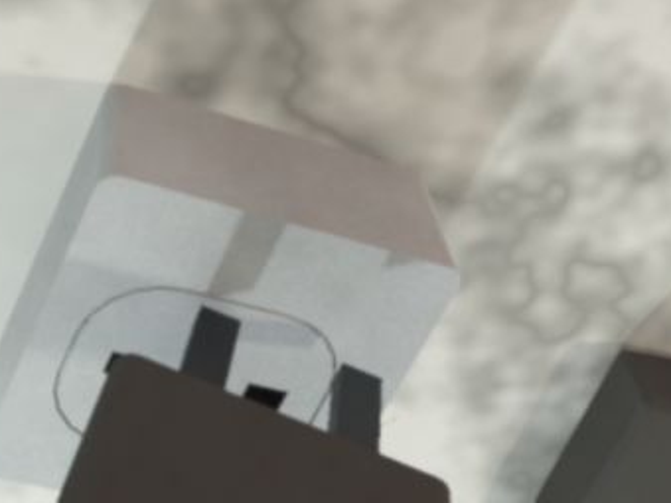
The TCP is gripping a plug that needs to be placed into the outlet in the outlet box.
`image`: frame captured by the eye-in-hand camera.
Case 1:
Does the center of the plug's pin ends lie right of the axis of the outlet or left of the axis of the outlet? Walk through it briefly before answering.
Leading end at (287, 349), outlet at (197, 382)
Gap along the axis ≈ 4.9 mm
Pushed straight in, it lands at (283, 324)
Its miss has a component of 91.5 px right
Scale that way ≈ 6.63 px/mm
Offset = 91.5 / 6.63 = 13.8 mm
Final answer: Right
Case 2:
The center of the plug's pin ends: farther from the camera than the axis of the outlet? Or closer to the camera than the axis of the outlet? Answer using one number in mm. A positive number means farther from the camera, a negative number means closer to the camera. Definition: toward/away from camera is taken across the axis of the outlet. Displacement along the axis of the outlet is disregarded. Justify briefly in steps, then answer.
Leading end at (287, 349), outlet at (197, 382)
Gap along the axis ≈ 4.9 mm
Pushed straight in, it lands at (283, 324)
Its miss has a component of 47.1 px closer to the camera
Scale that way ≈ 4.97 px/mm
Offset = 47.1 / 4.97 = 9.5 mm
Final answer: -9.5
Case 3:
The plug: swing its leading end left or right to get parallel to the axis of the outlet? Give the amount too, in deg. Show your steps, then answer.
Leading end at (287, 349)
20 mm back along its center line: (269, 455)
If it were straight, that would be at (305, 470)
The difference has a component of 34.1 px left
At about 7.85 px/mm, that's 34.1 / 7.85 = 4.3 mm
Its tail end leans asin(4.3 / 20) = 12° that way, so its leading end points right
Final answer: 12 degrees left
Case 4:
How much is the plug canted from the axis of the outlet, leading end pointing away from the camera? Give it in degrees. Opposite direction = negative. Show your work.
If it were straight, the plug would be seen about 46° from end-on
It's seen about 39° from end-on
Its tail end leans 46 - 39 = 7° closer to the camera, so its leading end points farther from the camera
Final answer: 7
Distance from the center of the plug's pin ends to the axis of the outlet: 16.7 mm
